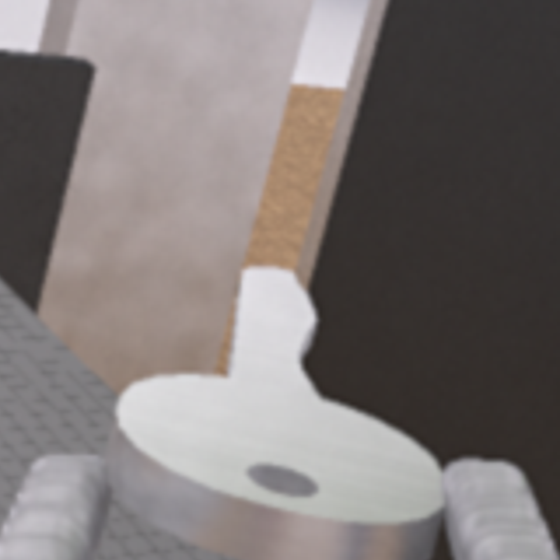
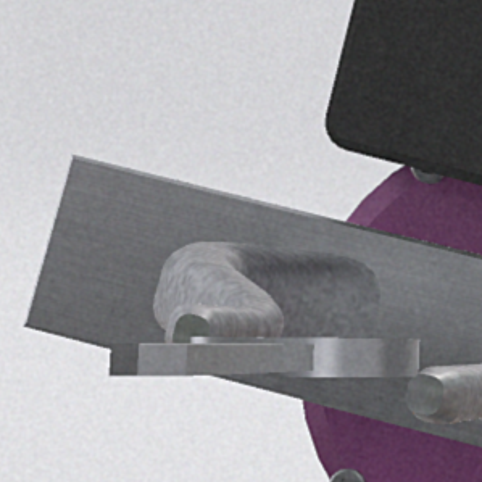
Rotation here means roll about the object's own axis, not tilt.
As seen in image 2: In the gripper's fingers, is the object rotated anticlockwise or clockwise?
anticlockwise
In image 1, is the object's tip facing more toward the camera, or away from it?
away
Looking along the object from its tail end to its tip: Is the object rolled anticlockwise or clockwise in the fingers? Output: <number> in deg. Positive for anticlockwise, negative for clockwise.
-13
